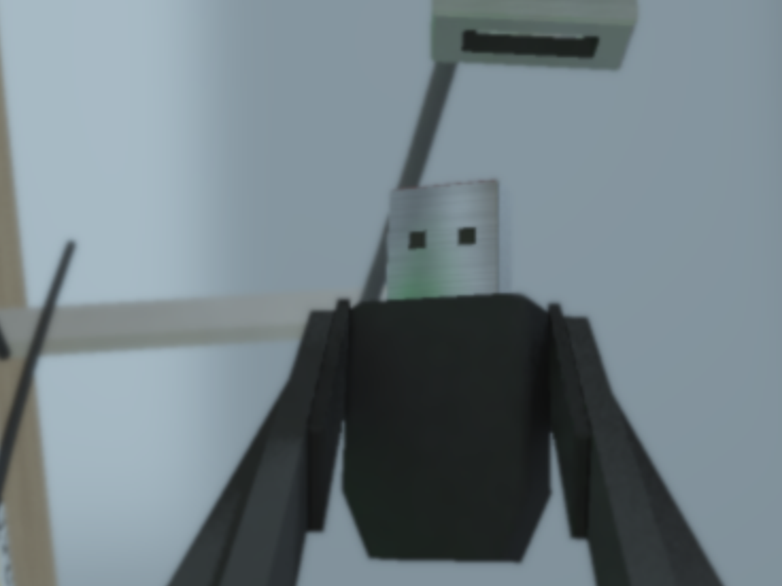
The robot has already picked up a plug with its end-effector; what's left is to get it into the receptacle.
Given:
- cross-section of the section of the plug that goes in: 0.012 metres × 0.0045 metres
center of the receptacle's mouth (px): [529, 44]
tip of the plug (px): [450, 189]
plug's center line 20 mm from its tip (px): [447, 388]
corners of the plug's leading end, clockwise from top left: [388, 188], [498, 178], [512, 190], [405, 200]
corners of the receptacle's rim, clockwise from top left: [462, 29], [600, 36], [593, 58], [461, 52]
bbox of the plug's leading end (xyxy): [388, 178, 512, 200]
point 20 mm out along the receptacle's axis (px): [525, 259]
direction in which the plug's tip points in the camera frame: [0.03, -0.91, 0.40]
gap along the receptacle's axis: 7.3 mm
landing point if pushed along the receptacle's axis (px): [453, 123]
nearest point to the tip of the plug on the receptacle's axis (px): [528, 119]
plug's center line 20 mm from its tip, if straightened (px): [441, 386]

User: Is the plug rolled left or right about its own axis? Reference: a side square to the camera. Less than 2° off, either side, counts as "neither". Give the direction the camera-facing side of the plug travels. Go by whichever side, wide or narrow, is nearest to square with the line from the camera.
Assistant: left

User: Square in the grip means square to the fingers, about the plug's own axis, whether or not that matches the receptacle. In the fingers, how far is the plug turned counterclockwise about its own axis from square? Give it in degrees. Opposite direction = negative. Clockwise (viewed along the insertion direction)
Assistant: 21

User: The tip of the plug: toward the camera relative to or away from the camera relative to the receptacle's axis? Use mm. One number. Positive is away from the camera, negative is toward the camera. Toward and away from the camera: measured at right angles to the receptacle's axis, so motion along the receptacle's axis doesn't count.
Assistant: 20.4

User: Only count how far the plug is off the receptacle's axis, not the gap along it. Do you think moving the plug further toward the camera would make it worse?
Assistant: No

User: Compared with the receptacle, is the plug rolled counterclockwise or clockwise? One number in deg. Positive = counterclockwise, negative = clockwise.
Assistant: 22
